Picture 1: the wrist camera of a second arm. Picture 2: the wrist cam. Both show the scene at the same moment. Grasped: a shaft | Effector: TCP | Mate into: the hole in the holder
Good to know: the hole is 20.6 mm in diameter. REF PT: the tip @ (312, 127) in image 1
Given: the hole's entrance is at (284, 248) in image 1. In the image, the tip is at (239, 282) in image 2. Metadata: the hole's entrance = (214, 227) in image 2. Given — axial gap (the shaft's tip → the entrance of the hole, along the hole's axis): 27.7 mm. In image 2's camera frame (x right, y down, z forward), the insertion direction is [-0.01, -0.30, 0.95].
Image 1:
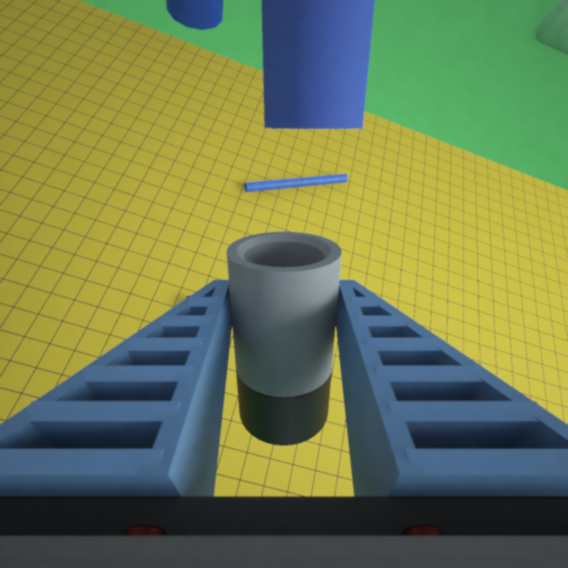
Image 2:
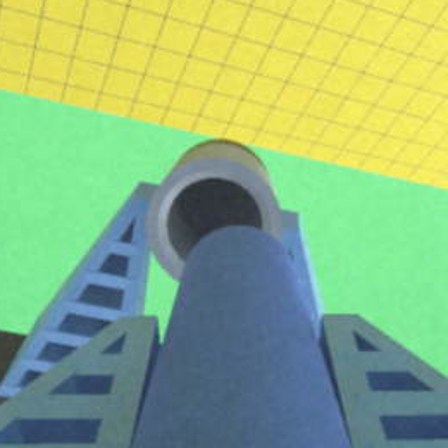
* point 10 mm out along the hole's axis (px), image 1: (284, 209)
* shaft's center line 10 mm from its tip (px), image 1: (314, 71)
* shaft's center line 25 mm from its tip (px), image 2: (239, 327)
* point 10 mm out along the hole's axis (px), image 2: (212, 237)
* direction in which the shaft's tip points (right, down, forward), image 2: [-0.01, -0.30, 0.95]
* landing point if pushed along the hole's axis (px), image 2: (238, 247)
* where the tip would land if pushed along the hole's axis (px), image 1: (308, 253)

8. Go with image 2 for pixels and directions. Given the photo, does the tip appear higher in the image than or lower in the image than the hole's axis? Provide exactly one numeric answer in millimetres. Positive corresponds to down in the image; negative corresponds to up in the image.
4.4

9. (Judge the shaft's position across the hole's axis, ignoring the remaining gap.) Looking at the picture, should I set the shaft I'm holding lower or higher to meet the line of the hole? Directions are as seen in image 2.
higher

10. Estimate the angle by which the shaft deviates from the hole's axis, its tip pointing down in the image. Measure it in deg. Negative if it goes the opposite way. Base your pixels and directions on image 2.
0
